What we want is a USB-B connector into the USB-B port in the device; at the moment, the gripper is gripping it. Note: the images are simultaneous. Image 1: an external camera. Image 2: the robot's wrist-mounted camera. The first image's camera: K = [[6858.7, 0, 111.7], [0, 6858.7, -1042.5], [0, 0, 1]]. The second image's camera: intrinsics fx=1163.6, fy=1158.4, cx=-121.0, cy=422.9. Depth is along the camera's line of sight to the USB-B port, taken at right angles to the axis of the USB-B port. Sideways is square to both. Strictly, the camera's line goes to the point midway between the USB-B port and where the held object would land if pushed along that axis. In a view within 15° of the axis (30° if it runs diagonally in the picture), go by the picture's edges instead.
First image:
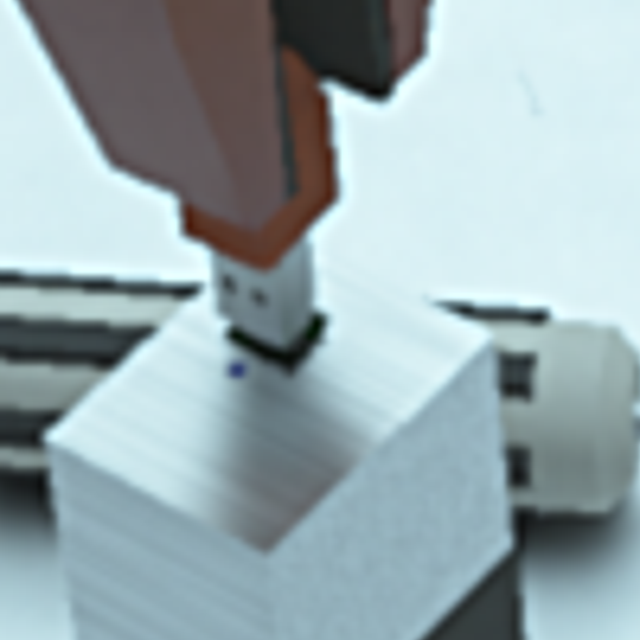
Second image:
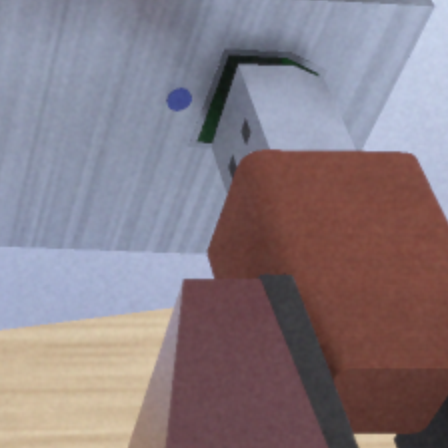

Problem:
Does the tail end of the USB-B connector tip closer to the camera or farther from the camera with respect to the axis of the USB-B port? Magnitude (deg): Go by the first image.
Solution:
0 deg
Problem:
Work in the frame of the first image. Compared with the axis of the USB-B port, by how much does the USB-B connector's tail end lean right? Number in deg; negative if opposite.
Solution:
0
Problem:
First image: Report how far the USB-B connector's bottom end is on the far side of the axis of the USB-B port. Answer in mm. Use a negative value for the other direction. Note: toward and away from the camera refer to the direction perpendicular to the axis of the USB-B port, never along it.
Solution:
+1
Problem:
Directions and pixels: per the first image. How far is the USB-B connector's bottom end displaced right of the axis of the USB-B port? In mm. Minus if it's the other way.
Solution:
-1
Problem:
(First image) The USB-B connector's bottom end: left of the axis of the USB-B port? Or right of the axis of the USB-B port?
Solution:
Left
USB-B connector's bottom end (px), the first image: (272, 311)
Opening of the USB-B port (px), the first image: (281, 328)
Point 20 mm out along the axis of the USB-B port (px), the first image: (263, 173)
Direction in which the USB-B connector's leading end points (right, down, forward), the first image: [0.09, 0.84, 0.54]
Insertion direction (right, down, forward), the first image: [0.09, 0.84, 0.54]
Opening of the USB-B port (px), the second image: (258, 102)
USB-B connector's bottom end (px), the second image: (267, 105)
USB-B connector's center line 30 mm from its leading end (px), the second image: (377, 388)
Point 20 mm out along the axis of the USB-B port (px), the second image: (323, 272)
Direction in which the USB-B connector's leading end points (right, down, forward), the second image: [-0.03, -0.79, 0.62]
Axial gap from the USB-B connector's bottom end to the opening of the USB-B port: 2 mm
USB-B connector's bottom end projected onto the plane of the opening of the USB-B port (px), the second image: (262, 92)
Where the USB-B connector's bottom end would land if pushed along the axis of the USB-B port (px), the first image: (273, 324)
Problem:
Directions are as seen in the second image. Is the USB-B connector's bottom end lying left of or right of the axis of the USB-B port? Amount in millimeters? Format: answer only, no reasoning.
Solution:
Right, 1 mm
